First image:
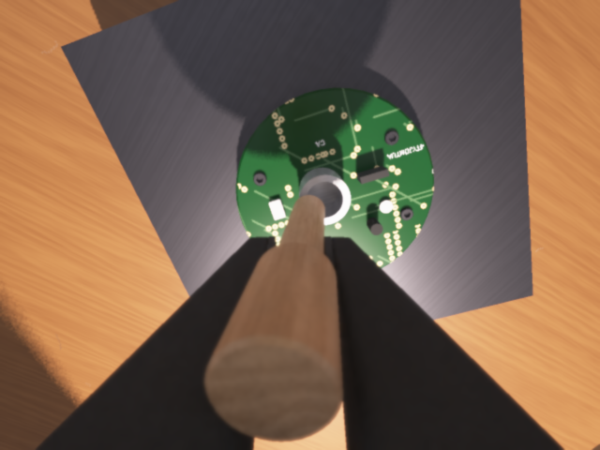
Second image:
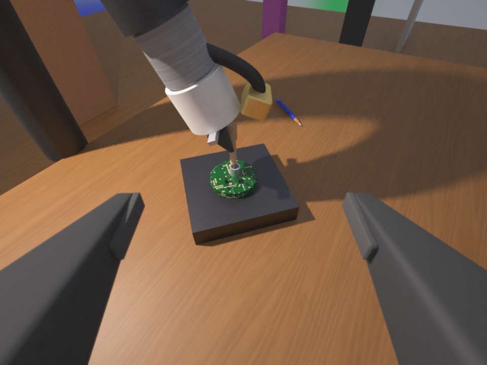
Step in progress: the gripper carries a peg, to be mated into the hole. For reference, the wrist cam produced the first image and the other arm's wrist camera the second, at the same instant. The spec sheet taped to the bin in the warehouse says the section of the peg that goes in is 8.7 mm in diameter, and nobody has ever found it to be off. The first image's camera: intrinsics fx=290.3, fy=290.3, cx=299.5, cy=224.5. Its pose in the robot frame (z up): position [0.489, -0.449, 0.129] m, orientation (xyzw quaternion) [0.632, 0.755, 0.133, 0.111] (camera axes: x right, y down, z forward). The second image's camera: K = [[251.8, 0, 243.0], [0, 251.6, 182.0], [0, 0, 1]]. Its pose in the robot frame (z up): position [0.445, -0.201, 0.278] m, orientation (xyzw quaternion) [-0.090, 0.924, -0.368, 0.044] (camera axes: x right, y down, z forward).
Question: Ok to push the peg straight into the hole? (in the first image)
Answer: No. Tilt the peg's back end 5° to the right, pivoting on its tip. Shift the peg 4.8 mm to the right and 1.2 mm nearer to the camera. Then guide it straight in.
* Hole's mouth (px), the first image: (324, 200)
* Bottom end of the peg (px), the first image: (309, 210)
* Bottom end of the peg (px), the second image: (233, 162)
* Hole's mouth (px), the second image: (235, 166)
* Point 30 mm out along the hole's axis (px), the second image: (234, 148)
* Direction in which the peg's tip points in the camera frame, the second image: [0.01, 0.75, 0.66]
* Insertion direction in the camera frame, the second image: [0.02, 0.69, 0.72]
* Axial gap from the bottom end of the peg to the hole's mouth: 2.6 mm
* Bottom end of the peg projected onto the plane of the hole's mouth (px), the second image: (233, 164)
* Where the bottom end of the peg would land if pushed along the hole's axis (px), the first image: (308, 207)
